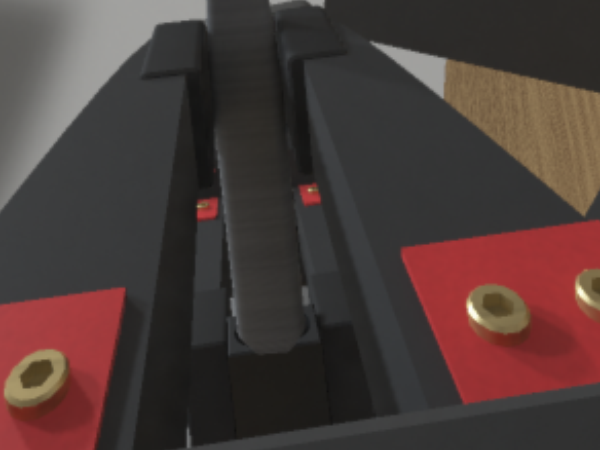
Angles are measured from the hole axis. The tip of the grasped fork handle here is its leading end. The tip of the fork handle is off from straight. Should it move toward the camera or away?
toward

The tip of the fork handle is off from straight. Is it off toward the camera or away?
away

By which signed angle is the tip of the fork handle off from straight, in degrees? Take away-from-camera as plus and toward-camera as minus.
+6°

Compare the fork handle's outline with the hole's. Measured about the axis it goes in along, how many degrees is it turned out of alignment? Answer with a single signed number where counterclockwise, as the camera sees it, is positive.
-4 degrees

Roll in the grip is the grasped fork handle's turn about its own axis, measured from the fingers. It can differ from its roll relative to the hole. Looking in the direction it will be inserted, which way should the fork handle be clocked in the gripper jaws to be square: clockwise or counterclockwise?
Counterclockwise

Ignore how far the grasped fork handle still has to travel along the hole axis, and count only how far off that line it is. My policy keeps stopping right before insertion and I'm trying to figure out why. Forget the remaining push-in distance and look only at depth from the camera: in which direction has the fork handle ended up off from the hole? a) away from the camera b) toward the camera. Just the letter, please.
b

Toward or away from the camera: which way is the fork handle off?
Toward the camera
